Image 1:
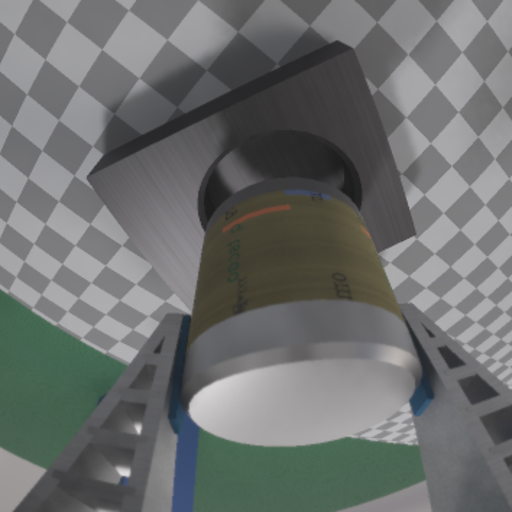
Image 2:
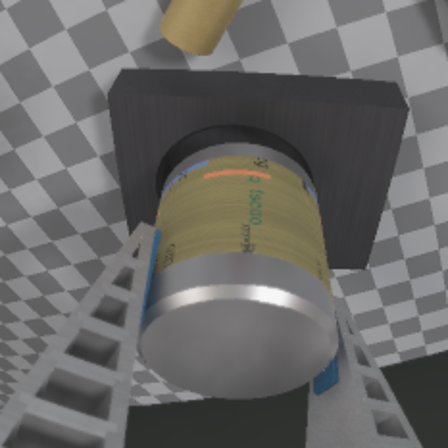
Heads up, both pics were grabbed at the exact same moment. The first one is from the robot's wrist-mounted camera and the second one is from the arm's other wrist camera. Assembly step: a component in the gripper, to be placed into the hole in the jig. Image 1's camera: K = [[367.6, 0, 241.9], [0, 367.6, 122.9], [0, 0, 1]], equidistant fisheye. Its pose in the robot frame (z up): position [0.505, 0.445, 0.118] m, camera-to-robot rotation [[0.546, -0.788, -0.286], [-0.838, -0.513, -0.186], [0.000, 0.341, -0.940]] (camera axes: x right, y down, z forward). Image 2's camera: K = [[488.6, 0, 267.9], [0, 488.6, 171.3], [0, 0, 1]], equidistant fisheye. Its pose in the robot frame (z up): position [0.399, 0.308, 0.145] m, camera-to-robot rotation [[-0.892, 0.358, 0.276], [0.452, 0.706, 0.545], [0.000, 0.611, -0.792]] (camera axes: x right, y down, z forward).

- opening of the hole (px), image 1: [281, 208]
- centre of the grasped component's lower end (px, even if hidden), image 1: [284, 242]
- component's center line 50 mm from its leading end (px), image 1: [301, 390]
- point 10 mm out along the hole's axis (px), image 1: [284, 226]
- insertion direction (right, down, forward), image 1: [0.00, -0.34, 0.94]
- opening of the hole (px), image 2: [234, 192]
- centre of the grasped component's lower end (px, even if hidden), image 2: [239, 204]
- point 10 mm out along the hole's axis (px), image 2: [232, 212]
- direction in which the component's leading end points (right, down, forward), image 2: [-0.03, -0.59, 0.80]
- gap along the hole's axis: 12 mm
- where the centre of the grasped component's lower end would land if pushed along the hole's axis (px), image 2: [240, 181]
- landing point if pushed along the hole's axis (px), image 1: [281, 221]

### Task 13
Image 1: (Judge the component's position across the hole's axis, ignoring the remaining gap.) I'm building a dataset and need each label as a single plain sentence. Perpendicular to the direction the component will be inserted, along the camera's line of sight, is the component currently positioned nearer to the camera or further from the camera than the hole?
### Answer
It is positioned further from the camera.

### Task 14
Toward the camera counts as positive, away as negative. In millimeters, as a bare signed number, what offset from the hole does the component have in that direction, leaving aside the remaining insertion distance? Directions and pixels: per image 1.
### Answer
-5

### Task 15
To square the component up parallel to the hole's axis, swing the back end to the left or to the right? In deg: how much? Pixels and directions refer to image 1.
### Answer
right, 1°

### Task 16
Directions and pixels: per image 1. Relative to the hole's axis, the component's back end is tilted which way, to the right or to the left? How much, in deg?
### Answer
left, 1°

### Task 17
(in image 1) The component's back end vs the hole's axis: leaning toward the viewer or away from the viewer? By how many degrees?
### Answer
away, 2°

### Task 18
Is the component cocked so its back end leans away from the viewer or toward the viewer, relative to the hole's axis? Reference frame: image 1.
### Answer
away

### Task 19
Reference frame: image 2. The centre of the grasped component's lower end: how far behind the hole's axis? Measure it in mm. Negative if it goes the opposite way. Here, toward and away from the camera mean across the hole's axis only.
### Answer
-5

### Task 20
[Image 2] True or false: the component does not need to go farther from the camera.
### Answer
False

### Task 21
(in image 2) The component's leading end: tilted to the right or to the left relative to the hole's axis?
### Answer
left

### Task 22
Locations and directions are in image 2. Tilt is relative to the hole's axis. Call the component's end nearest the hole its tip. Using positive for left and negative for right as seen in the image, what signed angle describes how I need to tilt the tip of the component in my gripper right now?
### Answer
-2°
